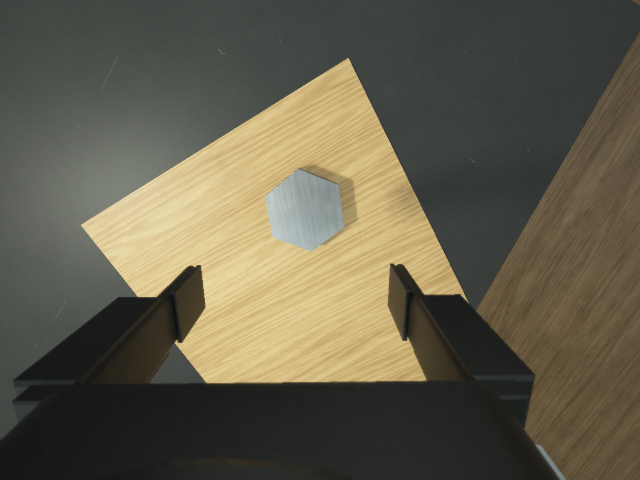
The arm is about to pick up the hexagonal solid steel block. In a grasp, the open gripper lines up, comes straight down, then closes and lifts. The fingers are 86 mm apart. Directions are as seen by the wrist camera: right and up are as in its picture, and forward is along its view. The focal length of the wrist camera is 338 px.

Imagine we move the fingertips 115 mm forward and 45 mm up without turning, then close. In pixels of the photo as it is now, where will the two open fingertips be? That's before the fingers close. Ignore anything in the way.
(252, 210) and (359, 210)

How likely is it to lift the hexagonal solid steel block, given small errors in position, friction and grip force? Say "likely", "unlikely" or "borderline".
likely
